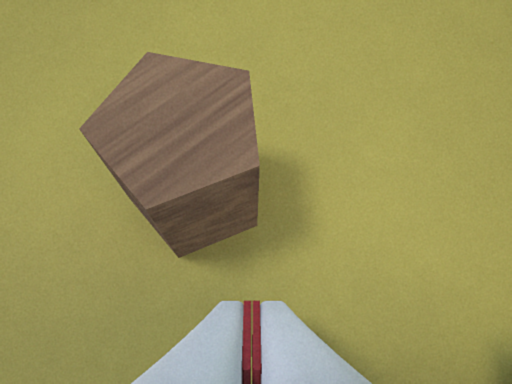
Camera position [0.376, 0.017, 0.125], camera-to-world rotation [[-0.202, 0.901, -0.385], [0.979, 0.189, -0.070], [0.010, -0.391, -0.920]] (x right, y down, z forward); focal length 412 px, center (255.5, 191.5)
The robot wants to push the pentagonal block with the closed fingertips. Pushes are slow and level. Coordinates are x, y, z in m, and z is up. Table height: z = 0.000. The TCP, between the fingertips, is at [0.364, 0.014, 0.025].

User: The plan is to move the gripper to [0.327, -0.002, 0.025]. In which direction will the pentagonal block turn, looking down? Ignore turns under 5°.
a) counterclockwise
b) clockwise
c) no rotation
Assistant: a

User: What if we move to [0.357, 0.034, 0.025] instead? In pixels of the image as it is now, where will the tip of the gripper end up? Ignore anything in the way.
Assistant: [340, 299]
